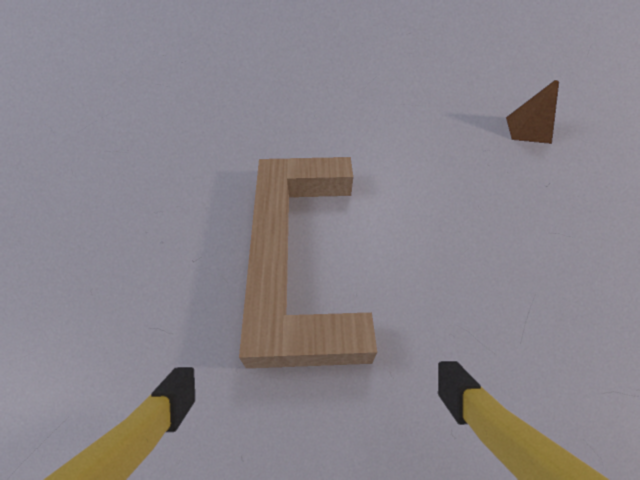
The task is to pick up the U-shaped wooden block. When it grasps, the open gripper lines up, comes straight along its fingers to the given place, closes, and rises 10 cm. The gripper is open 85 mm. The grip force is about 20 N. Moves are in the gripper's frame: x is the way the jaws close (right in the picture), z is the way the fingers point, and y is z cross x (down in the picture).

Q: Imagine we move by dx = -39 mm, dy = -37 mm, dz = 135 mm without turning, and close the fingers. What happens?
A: It's held firmly, and lifts cleanly.

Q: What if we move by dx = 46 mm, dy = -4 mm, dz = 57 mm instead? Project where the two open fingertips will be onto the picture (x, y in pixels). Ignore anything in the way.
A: (322, 320) and (485, 316)

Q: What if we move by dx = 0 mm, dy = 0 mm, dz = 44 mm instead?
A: (227, 338) and (404, 334)
